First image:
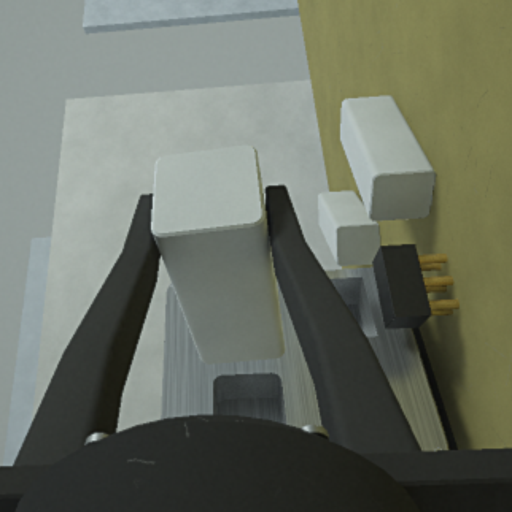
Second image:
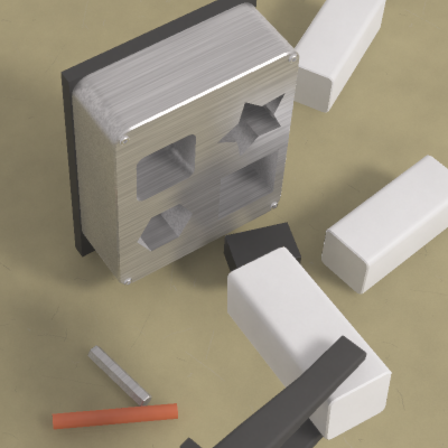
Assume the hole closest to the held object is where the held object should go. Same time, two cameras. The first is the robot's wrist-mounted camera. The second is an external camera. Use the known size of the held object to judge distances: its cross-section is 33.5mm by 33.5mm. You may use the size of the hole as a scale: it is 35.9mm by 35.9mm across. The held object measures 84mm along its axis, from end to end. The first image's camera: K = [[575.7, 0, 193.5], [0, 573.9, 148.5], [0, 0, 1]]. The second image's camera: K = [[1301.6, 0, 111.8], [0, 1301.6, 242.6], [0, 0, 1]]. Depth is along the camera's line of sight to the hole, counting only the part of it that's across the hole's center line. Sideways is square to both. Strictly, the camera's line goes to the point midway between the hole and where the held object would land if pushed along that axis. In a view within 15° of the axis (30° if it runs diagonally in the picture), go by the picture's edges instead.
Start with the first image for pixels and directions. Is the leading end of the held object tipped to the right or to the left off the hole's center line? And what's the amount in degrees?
right, 4.8°

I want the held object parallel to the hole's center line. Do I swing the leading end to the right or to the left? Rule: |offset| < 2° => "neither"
left

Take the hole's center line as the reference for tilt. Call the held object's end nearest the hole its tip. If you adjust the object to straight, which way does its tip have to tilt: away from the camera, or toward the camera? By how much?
Toward the camera, 2.0 degrees

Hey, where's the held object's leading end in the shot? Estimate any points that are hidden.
(240, 322)

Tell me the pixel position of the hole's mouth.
(248, 408)

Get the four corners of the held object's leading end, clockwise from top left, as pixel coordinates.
(201, 292), (275, 284), (284, 356), (202, 364)

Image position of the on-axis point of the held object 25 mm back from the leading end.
(232, 289)

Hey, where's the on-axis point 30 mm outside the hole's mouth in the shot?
(246, 380)

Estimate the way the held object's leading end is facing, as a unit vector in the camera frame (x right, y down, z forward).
[0.18, 0.70, 0.69]

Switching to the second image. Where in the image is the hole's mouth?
(166, 168)

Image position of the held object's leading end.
(255, 279)

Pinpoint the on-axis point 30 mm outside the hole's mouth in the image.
(198, 207)

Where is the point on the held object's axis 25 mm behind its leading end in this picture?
(284, 315)

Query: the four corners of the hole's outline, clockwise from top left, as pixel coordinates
(136, 161), (196, 131), (194, 175), (136, 203)

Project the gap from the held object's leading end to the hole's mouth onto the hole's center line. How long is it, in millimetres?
81.3 mm

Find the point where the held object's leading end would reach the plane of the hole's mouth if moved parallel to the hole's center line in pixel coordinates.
(165, 167)

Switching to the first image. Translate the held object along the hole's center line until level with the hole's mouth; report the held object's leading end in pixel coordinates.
(247, 409)
